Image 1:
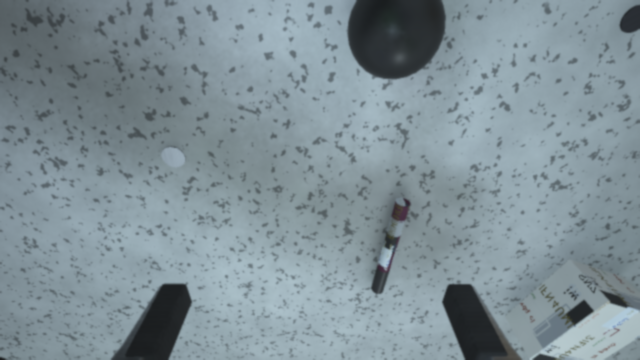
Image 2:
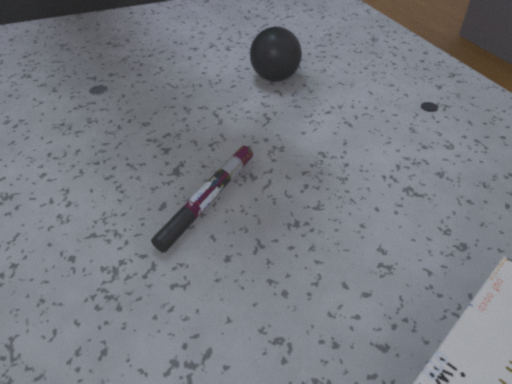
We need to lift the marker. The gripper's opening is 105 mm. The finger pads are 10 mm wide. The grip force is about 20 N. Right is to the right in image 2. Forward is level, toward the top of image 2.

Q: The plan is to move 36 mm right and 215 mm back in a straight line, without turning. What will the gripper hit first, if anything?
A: Nothing
